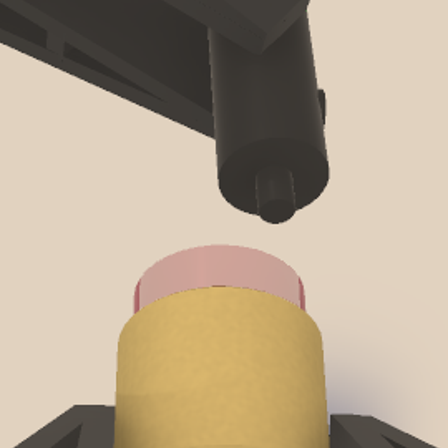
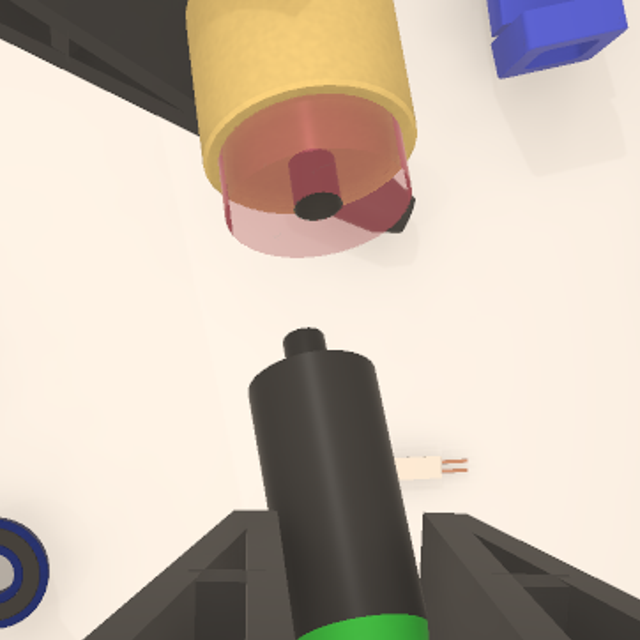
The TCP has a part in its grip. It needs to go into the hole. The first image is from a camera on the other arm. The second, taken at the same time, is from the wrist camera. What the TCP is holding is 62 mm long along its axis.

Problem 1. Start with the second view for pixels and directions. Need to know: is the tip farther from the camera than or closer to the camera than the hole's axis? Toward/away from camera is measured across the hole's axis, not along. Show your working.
The second view: tip at (303, 338), hole at (318, 206)
The first view: tip at (277, 211), hole at (219, 298)
Let g be the gap along the axis, d the offset away from the second view's camera, and s the offset to the right in the second view
s ≈ -3.3 mm
In the second view it looks 12.0 mm out along the axis: 0.84 g + 0.54 d + 0.01 s = 12.0
In the first view it looks 6.4 mm across the axis (right is positive): 0.95 d - 0.31 s = 6.4
Solving: g = 10.7 mm, d = 5.7 mm
=> Farther
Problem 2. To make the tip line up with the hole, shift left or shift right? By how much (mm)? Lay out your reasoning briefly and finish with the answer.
Tip at (303, 338), hole at (318, 206)
Gap along the axis ≈ 10.7 mm
Pushed straight in, it lands at (289, 243)
Its miss has a component of 33.7 px left
Scale that way ≈ 10.26 px/mm
Offset = 33.7 / 10.26 = 3.3 mm
=> Right, 3.3 mm
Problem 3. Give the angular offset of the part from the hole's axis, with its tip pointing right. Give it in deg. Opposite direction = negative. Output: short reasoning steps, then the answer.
Tip at (303, 338)
20 mm back along its center line: (339, 526)
If it were straight, that would be at (330, 530)
The difference has a component of 9.2 px right
At about 10.92 px/mm, that's 9.2 / 10.92 = 0.8 mm
Its rear end leans asin(0.8 / 20) = 2° that way, so its tip points left
=> -2
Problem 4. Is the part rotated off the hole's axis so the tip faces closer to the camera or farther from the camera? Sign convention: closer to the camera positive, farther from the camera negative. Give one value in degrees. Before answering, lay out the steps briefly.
Tip at (303, 338)
20 mm back along its center line: (339, 526)
If it were straight, that would be at (330, 530)
The difference has a component of 2.0 px closer to the camera
At about 3.56 px/mm, that's 2.0 / 3.56 = 0.6 mm
Its rear end leans asin(0.6 / 20) = 2° that way, so its tip points farther from the camera
=> -2
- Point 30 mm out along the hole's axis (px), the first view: (216, 94)
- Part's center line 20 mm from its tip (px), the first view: (264, 85)
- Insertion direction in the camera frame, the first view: [-0.02, 0.85, -0.53]
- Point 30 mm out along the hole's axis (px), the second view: (362, 497)
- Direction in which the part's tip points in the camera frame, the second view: [-0.14, -0.92, 0.37]
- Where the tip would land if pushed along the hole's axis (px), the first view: (280, 290)
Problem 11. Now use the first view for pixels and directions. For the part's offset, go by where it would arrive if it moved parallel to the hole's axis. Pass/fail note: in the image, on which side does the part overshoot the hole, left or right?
Right
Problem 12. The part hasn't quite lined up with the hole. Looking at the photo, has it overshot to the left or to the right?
It has overshot to the right.
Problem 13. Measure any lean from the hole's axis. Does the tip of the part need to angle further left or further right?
Further left
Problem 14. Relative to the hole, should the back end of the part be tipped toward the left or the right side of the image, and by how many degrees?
Toward the right side, 2 degrees
